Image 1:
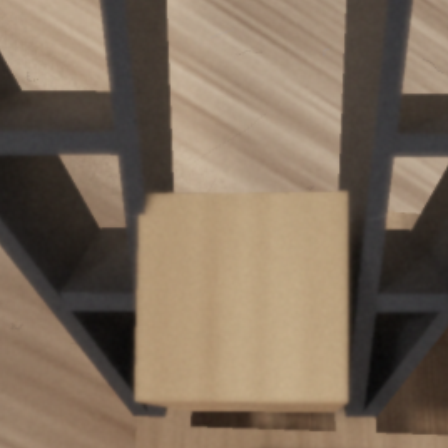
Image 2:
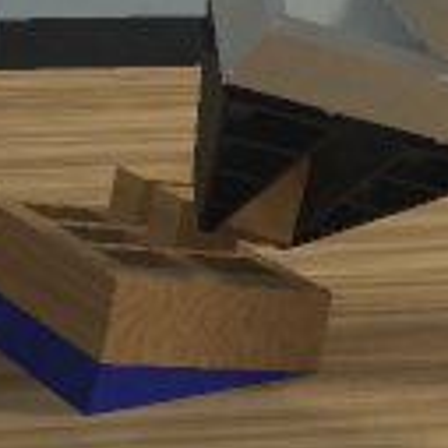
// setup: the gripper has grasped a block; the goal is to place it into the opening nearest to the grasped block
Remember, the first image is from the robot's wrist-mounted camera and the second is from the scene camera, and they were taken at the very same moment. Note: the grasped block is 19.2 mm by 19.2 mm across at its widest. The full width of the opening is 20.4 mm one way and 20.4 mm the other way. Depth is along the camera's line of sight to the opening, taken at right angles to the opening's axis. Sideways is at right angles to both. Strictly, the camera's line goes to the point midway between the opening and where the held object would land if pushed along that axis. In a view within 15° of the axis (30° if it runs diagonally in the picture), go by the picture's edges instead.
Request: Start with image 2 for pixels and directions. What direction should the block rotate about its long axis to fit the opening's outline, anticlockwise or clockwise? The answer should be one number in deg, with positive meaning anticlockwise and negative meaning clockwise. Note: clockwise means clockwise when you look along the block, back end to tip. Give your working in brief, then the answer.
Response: Across its tip, its midline runs from [212, 226] to [272, 244]
Matched to the opening, that would run from [212, 226] to [272, 244]
So it's rolled about 0°
So: 0
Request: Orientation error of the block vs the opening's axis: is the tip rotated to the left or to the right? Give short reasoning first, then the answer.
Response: Tip at [242, 235]
10 mm back along its center line: [251, 199]
If it were straight, that would be at [249, 199]
The difference has a component of 2.3 px to the right
At about 3.7 px/mm, that's 2.3 / 3.7 = 0.6 mm
Its back end leans asin(0.6 / 10) = 3° that way, so its tip points to the left
So: Left
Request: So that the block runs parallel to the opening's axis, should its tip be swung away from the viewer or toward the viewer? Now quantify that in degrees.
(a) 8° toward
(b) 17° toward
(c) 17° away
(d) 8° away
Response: c
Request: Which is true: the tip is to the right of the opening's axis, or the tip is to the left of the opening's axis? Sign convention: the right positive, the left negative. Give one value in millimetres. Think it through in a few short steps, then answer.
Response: Tip at [242, 235], opening at [232, 264]
Gap along the axis ≈ 8.2 mm
Pushed straight in, it lands at [237, 265]
Its miss has a component of 4.8 px to the right
Scale that way ≈ 3.71 px/mm
Offset = 4.8 / 3.71 = 1.3 mm
So: 1.3
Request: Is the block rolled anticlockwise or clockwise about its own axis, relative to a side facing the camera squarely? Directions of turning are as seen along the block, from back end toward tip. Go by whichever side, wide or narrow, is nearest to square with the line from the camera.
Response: Anticlockwise
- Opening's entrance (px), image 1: [264, 360]
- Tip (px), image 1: [262, 339]
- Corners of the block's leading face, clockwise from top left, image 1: [191, 268], [334, 267], [334, 412], [189, 411]
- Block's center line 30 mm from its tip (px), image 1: [241, 296]
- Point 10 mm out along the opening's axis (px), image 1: [275, 334]
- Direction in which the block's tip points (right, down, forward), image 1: [0.05, 0.07, 1.00]
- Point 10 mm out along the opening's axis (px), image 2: [239, 228]
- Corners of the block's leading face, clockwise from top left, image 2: [195, 226], [230, 226], [290, 244], [254, 244]
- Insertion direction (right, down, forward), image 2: [-0.19, 0.98, 0.02]
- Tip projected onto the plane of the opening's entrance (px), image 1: [254, 359]
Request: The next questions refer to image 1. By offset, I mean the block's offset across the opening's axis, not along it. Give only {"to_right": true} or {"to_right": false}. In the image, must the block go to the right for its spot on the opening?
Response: {"to_right": true}
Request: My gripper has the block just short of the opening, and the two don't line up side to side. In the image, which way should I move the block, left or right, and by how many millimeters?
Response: Right, 1.4 mm
